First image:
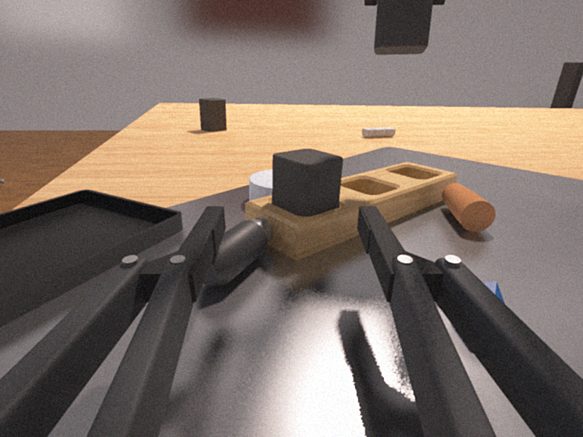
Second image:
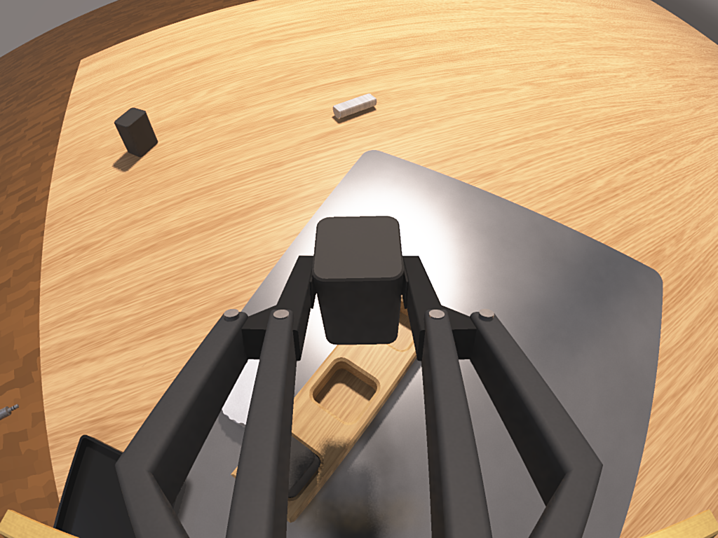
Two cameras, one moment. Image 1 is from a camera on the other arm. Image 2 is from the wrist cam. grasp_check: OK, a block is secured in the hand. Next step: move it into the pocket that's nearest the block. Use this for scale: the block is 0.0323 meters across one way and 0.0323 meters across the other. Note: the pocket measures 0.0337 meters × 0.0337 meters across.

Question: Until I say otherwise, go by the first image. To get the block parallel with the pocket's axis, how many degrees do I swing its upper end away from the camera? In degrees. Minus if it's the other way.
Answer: -6

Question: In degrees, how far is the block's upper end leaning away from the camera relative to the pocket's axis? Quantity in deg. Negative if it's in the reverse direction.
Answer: 6

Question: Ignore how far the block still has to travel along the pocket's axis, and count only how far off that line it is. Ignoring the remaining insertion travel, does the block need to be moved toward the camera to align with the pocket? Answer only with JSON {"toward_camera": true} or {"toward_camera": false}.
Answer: {"toward_camera": true}

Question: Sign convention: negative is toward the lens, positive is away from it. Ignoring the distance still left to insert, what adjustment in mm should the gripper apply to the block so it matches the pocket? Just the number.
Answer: -11.9

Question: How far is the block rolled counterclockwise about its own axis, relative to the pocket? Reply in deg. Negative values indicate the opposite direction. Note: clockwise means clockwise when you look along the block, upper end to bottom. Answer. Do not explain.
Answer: 35

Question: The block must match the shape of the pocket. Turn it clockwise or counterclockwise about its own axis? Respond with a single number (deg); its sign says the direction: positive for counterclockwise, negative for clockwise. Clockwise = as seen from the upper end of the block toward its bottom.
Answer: -35

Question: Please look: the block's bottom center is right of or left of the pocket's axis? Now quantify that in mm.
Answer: right, 9.6 mm
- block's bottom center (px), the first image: (399, 50)
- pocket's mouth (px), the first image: (367, 184)
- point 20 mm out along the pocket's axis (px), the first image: (371, 157)
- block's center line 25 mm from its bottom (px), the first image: (403, 7)
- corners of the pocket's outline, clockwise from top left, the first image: (334, 182), (363, 175), (401, 186), (372, 195)
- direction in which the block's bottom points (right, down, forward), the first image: [-0.02, 0.96, 0.29]
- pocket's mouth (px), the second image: (344, 390)
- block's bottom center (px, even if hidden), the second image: (361, 314)
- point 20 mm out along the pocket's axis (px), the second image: (343, 381)
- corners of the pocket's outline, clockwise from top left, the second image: (339, 356), (380, 384), (350, 425), (308, 395)
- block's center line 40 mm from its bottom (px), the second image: (358, 258)
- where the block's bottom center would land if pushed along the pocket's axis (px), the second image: (359, 373)
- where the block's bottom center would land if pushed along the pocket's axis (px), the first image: (381, 181)

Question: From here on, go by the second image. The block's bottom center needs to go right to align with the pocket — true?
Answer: no

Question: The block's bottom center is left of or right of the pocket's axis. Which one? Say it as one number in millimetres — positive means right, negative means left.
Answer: 10.1
